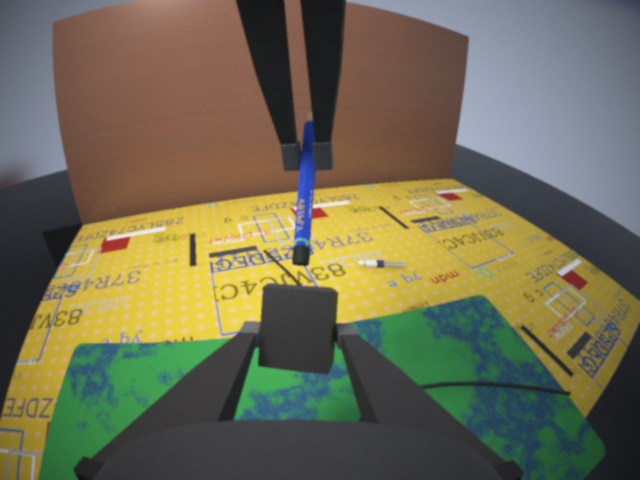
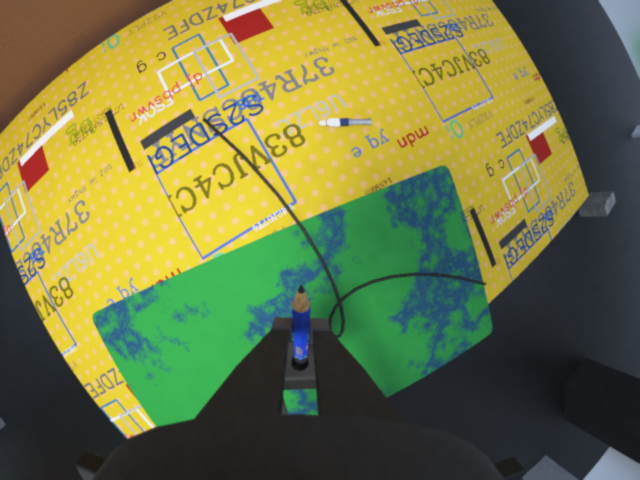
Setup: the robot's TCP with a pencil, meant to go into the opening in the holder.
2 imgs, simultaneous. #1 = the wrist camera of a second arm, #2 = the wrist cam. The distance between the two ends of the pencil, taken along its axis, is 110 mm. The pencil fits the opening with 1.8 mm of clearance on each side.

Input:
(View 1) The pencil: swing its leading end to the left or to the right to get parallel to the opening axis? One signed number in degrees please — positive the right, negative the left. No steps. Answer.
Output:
0
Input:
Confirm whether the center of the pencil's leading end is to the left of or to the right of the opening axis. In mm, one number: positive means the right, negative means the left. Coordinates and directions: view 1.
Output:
0.6
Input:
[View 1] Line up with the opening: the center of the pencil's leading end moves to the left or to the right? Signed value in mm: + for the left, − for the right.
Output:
0.6
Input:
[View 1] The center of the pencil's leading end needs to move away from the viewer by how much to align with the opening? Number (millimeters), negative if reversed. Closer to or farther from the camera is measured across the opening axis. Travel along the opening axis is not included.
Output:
-0.4
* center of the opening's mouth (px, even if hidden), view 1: (297, 285)
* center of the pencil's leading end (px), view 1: (300, 265)
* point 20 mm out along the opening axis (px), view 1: (300, 250)
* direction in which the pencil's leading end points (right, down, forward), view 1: [-0.06, 0.98, -0.19]
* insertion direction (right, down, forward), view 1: [-0.06, 0.98, -0.19]
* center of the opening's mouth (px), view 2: (299, 362)
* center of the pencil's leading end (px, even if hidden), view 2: (300, 357)
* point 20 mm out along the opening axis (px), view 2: (300, 355)
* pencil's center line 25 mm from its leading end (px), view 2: (300, 347)
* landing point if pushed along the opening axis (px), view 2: (300, 361)
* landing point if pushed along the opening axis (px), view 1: (298, 285)
